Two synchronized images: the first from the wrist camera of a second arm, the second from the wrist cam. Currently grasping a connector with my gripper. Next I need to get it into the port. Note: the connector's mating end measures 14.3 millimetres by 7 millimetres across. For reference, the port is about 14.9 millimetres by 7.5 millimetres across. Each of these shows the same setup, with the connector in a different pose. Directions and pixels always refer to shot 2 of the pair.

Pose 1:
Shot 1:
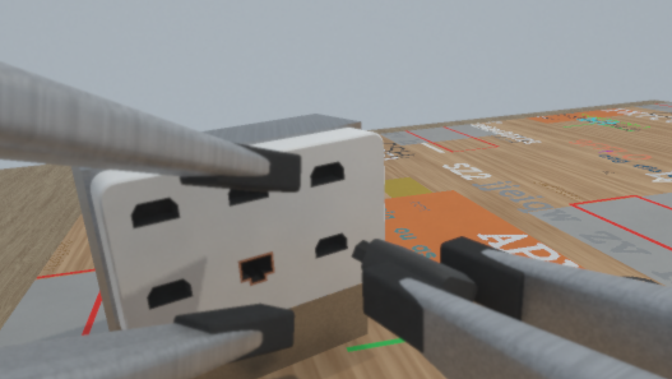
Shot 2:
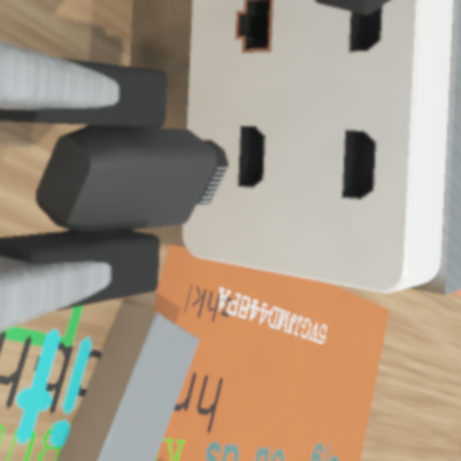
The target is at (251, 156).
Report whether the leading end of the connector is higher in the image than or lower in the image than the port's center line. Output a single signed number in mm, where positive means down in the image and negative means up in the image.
4.1
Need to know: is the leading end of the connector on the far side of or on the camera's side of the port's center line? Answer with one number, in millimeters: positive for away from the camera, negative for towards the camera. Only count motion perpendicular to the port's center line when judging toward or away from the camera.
-2.1
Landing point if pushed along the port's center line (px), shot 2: (259, 174)
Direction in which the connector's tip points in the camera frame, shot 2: [0.65, 0.02, 0.76]

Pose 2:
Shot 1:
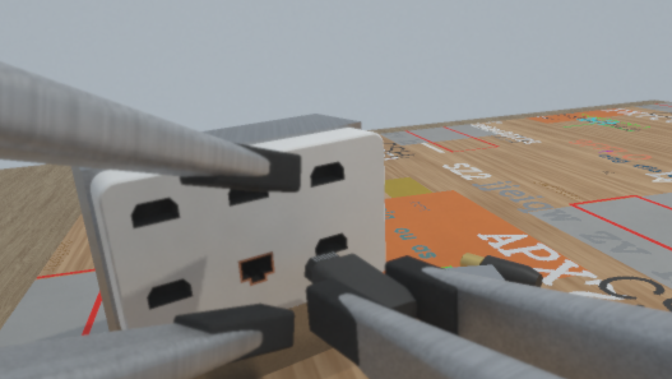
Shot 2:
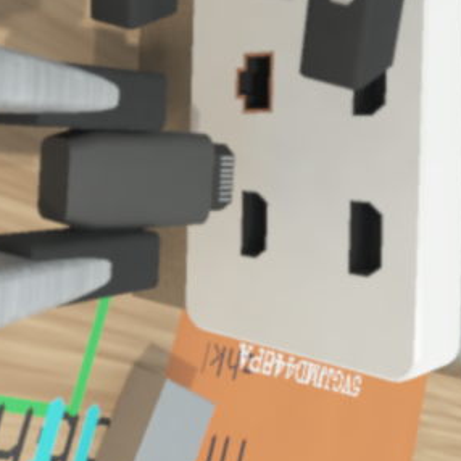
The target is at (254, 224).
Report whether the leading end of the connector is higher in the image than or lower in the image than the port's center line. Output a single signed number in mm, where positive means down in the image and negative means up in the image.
-10.8
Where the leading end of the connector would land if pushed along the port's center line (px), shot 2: (252, 176)
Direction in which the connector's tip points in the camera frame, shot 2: [0.76, 0.03, 0.65]

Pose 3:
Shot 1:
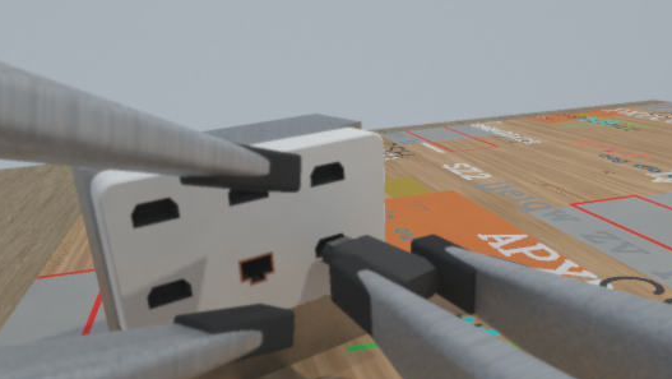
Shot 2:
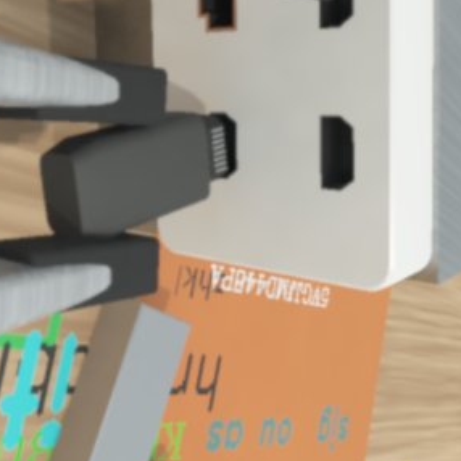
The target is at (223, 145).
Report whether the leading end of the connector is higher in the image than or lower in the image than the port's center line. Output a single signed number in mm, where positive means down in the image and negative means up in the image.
-0.1
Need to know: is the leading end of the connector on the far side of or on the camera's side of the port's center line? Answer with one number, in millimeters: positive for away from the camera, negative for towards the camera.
0.0
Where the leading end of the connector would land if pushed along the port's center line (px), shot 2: (223, 145)
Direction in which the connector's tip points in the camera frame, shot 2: [0.68, -0.19, 0.70]

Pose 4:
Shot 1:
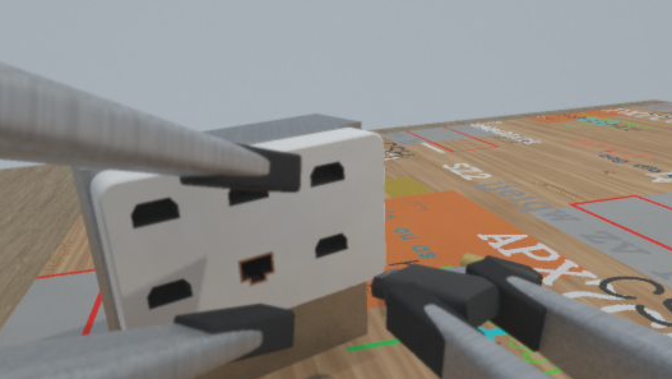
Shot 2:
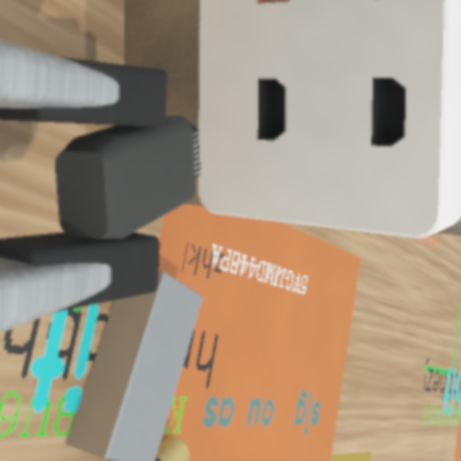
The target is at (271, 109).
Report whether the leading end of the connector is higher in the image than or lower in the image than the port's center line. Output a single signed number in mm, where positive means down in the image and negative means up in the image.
8.1
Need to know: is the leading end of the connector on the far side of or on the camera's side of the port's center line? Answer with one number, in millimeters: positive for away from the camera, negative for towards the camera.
10.9
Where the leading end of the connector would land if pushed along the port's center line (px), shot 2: (234, 146)
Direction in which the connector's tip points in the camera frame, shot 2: [0.45, -0.16, 0.88]

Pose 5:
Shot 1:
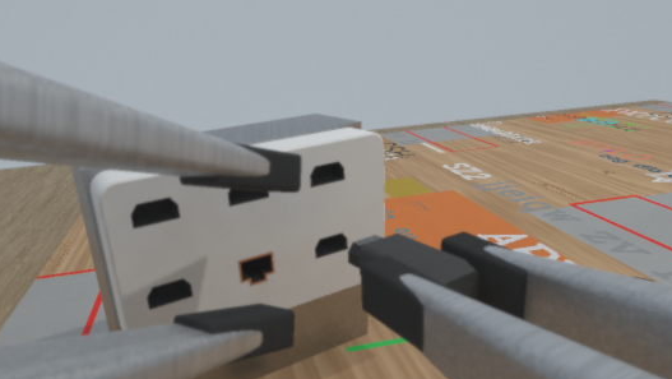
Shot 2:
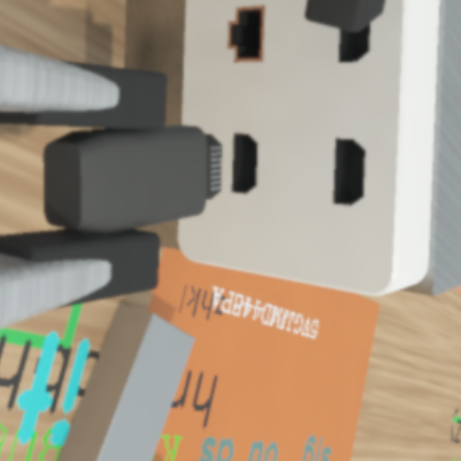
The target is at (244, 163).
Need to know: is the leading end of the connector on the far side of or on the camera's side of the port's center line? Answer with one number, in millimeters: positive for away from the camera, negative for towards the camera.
-6.4
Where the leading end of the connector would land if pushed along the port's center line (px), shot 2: (266, 163)
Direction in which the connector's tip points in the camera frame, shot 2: [0.66, -0.05, 0.75]
